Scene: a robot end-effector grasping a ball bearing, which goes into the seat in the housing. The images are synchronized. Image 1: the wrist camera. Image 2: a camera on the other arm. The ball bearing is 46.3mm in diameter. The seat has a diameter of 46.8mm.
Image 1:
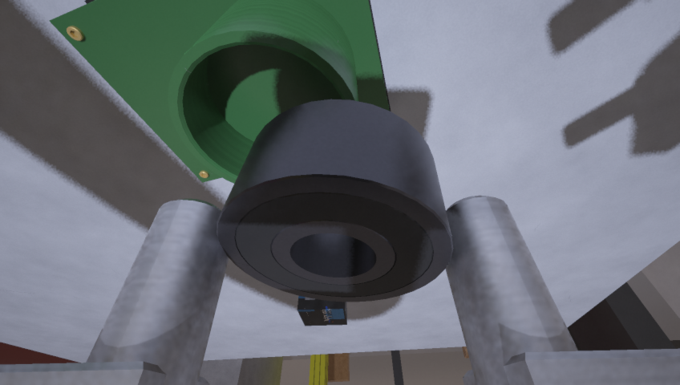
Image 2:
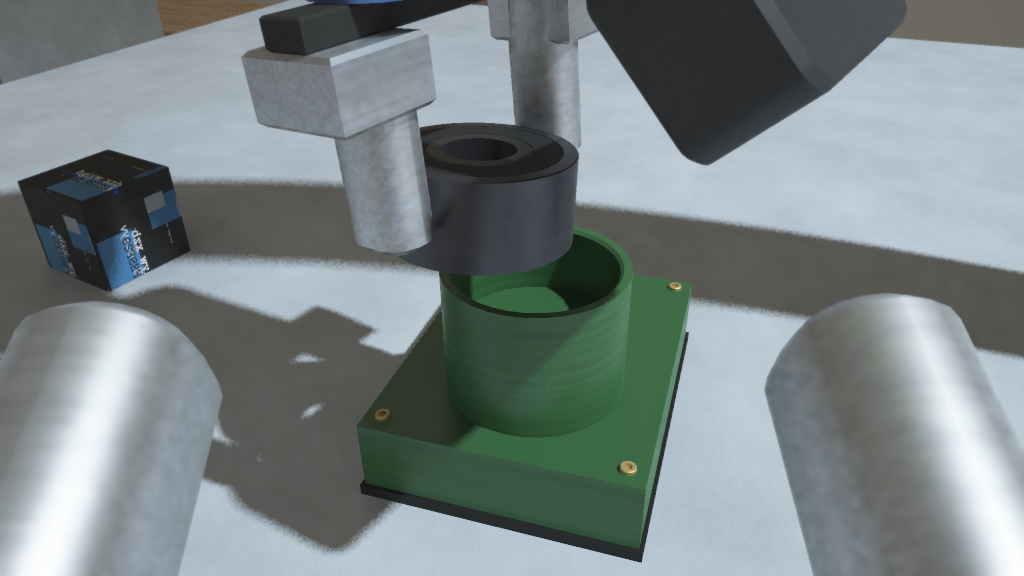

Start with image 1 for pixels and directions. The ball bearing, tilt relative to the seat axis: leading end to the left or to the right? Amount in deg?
right, 4 deg
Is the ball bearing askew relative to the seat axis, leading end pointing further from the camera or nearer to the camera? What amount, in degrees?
nearer, 1 deg
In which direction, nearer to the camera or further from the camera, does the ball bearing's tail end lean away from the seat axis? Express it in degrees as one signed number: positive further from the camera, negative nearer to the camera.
+1
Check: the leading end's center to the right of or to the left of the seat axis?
right
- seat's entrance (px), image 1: [268, 132]
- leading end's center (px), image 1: [341, 183]
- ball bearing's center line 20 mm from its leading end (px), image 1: [333, 251]
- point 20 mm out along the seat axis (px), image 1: [254, 180]
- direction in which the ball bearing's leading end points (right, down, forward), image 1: [0.07, -0.74, 0.67]
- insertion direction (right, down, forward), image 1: [-0.01, -0.73, 0.68]
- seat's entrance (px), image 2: [535, 264]
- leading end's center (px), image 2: [478, 233]
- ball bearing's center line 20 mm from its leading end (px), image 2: [479, 154]
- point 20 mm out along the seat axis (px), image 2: [535, 198]
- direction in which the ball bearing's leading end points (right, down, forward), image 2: [-0.03, 0.89, 0.46]
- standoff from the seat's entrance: 17.7 mm
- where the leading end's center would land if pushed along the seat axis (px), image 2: [481, 294]
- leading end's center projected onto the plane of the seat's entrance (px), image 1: [340, 141]
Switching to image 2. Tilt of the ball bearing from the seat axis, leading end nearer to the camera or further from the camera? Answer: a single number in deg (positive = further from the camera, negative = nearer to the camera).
-4
